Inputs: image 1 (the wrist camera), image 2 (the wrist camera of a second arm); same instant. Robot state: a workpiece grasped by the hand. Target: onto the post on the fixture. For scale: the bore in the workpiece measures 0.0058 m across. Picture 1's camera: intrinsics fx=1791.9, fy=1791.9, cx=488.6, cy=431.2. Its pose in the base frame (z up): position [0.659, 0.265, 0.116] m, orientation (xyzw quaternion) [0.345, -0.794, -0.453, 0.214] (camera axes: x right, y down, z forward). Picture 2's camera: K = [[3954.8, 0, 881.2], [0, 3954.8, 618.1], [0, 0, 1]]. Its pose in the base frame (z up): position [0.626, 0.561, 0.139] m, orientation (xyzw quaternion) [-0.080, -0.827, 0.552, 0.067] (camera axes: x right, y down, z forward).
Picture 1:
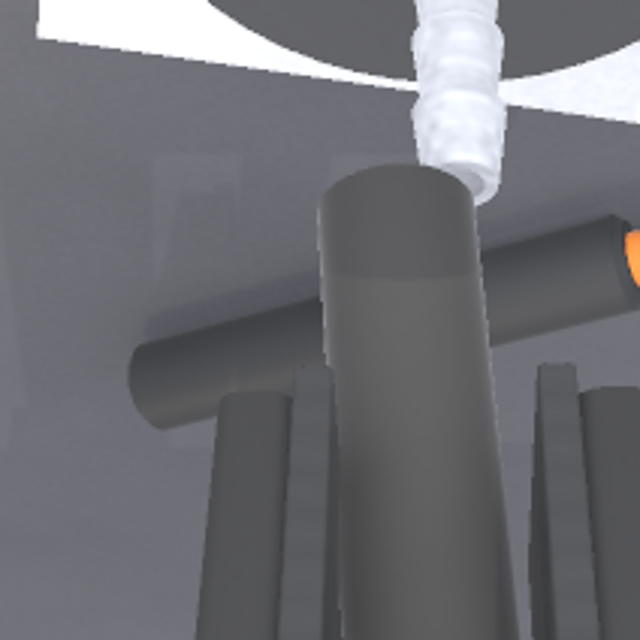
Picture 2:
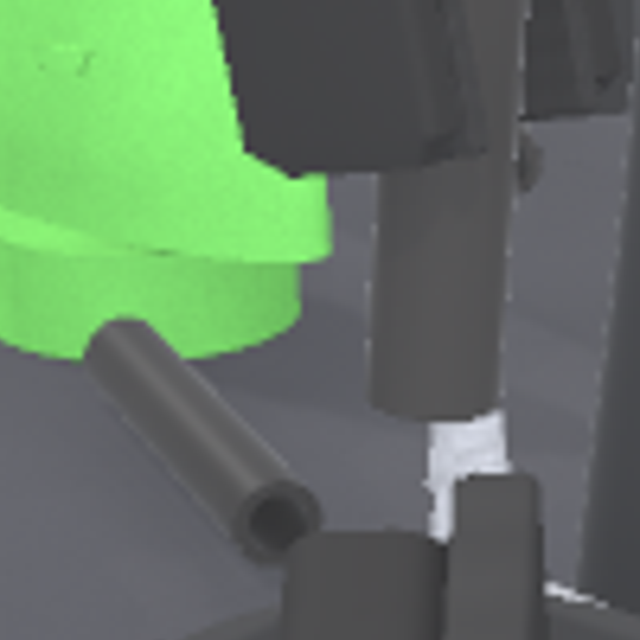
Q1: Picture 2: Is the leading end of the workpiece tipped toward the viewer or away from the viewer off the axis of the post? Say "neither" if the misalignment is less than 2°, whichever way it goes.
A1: neither

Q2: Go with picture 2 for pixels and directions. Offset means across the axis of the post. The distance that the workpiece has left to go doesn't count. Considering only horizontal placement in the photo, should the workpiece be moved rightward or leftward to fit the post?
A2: It should be moved rightward.

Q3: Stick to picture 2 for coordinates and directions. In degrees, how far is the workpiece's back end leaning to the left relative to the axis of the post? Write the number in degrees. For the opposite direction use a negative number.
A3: -5

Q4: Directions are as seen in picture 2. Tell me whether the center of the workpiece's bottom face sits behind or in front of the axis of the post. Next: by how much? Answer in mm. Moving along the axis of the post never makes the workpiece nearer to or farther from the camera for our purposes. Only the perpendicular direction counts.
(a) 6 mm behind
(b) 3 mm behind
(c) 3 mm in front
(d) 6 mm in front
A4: c

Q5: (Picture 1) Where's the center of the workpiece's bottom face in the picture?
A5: (395, 205)

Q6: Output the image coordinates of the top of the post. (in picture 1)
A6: (461, 185)

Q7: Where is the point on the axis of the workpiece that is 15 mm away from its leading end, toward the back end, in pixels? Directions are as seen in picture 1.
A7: (415, 446)

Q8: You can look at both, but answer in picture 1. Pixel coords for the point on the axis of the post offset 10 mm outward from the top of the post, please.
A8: (464, 335)

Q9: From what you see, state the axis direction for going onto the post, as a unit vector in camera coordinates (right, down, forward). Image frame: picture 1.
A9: [-0.03, -0.87, 0.50]

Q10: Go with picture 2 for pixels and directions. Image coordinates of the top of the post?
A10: (467, 409)

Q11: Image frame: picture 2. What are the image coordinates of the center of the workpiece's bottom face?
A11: (431, 403)

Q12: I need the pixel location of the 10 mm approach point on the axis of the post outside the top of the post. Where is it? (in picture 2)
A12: (464, 261)

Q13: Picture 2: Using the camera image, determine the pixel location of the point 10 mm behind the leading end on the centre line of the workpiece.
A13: (441, 252)

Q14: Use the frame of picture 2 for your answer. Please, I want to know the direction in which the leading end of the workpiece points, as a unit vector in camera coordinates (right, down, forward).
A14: [-0.10, 0.93, 0.35]

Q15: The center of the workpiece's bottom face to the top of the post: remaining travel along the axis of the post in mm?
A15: 1 mm

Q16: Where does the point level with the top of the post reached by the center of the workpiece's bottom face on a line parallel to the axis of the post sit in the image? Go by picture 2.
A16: (432, 424)

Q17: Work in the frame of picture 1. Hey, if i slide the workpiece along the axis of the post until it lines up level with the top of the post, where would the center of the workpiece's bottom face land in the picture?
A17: (395, 185)
